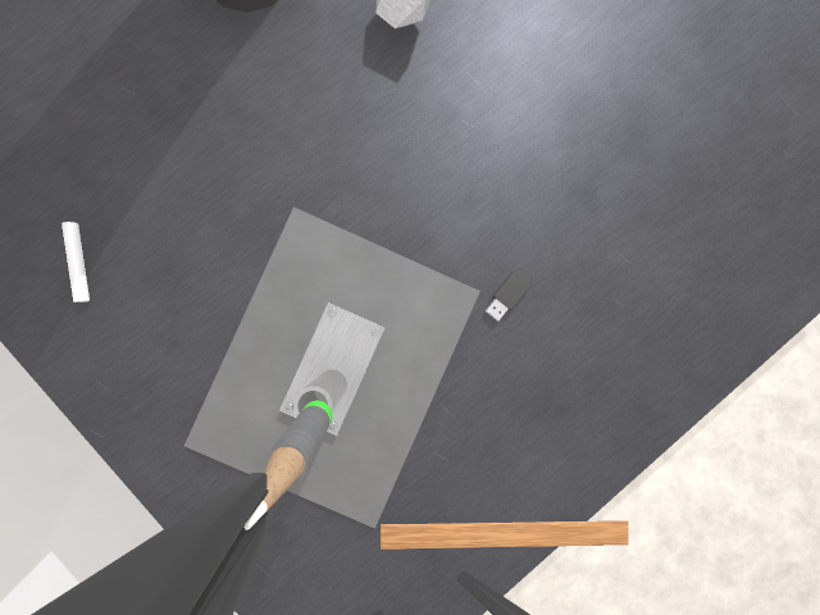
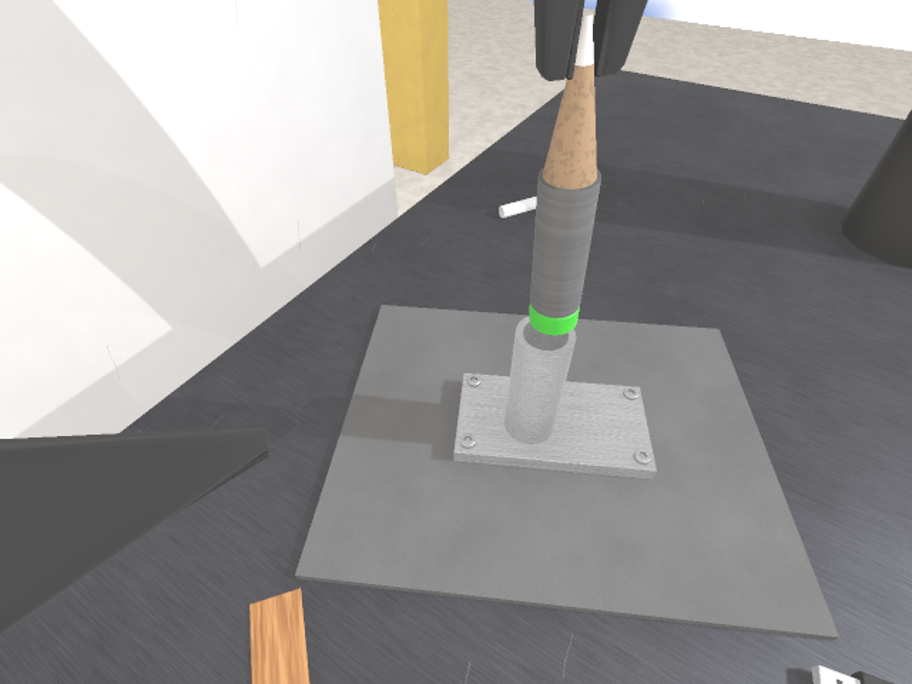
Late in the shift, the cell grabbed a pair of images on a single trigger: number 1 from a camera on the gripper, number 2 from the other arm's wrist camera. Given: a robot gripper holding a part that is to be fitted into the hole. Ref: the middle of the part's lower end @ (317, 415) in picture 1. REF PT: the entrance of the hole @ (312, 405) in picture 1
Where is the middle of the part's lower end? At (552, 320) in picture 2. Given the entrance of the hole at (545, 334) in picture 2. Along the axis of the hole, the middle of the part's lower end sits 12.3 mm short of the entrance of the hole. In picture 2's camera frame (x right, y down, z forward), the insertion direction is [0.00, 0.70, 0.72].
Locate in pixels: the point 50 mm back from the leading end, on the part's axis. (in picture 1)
(288, 461)

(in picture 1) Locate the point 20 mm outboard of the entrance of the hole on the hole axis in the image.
(303, 416)

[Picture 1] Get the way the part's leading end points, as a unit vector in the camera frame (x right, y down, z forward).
[-0.03, -0.06, 1.00]

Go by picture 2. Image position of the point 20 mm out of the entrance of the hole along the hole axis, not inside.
(553, 291)

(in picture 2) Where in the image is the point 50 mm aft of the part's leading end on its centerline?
(568, 185)

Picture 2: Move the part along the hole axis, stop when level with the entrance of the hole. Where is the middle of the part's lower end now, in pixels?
(547, 345)

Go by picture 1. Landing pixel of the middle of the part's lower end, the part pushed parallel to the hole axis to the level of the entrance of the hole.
(322, 408)

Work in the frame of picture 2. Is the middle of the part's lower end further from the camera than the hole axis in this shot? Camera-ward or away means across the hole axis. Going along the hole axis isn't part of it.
no

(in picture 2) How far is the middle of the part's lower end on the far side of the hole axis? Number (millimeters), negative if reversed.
-5.4

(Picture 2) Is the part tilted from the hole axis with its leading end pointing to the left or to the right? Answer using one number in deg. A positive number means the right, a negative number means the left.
3.2

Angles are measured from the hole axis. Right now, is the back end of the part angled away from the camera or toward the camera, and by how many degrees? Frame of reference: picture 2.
Toward the camera, 2.3 degrees

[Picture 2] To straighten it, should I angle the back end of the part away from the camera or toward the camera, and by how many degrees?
Away from the camera, 2.3 degrees
